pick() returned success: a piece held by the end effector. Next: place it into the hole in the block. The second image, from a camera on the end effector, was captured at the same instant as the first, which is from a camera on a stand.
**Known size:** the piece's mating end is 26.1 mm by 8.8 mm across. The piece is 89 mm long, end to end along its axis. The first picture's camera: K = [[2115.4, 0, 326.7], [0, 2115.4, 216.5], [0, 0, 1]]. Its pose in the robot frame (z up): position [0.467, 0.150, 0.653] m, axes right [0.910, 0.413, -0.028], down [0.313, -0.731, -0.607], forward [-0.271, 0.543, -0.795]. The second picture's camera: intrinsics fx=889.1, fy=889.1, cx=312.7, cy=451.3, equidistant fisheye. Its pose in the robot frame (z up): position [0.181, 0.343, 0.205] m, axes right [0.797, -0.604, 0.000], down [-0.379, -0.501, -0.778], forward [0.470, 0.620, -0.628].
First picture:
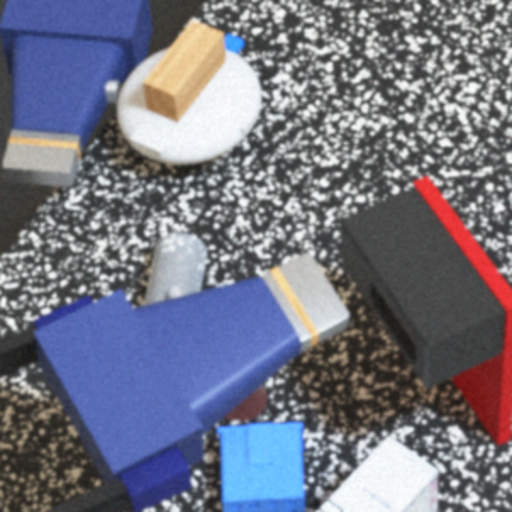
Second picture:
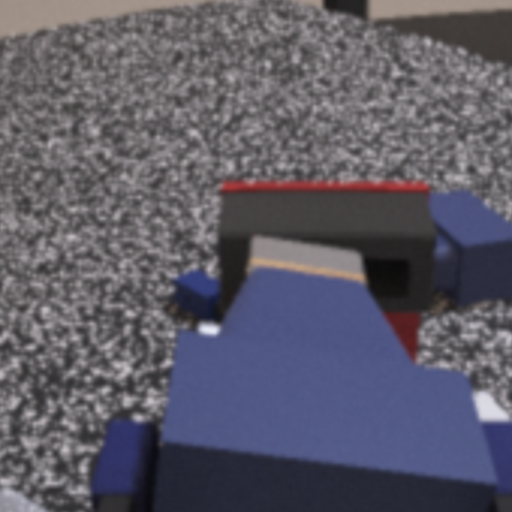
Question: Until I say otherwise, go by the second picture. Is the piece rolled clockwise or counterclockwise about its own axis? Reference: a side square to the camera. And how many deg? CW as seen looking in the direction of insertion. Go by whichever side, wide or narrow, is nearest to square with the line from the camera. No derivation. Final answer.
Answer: Clockwise, 13°
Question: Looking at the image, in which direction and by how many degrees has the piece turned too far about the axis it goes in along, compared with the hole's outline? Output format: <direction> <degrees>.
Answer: clockwise 11
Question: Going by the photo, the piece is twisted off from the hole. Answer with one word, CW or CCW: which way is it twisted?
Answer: CW
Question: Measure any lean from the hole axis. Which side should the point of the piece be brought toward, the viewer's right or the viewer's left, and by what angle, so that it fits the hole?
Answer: The viewer's right, 2°
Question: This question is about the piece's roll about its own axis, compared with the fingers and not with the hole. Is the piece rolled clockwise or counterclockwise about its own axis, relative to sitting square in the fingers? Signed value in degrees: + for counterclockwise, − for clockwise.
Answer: -11
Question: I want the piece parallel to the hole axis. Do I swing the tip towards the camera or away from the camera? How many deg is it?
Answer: Away, 2°
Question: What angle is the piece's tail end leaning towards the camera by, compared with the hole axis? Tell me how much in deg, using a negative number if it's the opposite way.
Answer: -2
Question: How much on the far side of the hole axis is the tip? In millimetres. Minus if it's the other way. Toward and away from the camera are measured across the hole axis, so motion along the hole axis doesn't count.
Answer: -13.9
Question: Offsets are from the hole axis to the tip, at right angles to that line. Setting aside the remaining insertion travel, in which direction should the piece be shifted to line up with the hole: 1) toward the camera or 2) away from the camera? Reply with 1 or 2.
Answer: 2
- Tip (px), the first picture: [329, 289]
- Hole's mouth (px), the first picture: [393, 322]
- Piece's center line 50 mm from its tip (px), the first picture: [189, 360]
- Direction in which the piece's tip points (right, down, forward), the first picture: [0.86, -0.43, 0.27]
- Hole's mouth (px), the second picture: [354, 278]
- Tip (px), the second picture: [303, 259]
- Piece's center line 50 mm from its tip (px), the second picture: [309, 381]
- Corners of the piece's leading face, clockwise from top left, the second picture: [255, 236], [358, 252], [350, 282], [249, 266]
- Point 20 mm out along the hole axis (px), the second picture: [358, 316]
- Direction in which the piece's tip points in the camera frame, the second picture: [-0.03, -0.65, 0.76]
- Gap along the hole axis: 15.6 mm
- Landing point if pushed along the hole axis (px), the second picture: [304, 232]
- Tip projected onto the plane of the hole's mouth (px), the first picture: [372, 269]
